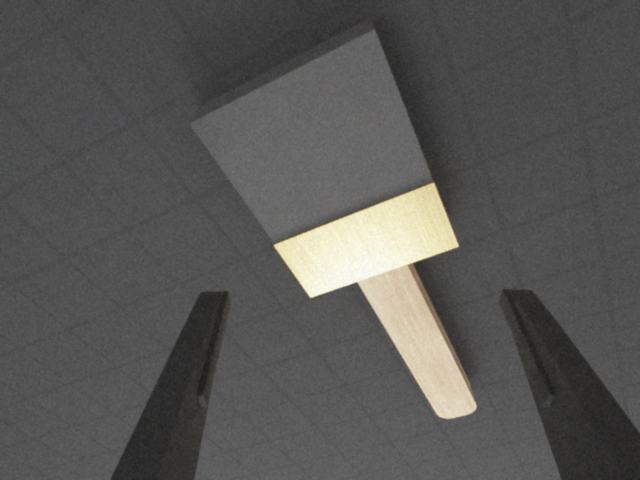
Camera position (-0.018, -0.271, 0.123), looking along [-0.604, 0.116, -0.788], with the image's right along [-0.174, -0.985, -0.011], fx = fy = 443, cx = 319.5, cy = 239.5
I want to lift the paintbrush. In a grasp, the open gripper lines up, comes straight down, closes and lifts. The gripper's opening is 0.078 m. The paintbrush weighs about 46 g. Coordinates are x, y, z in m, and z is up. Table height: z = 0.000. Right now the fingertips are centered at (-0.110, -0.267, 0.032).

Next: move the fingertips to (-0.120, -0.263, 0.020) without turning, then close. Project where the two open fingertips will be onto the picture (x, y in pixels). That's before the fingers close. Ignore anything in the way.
(233, 292) and (474, 291)

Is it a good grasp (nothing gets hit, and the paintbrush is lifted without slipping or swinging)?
No
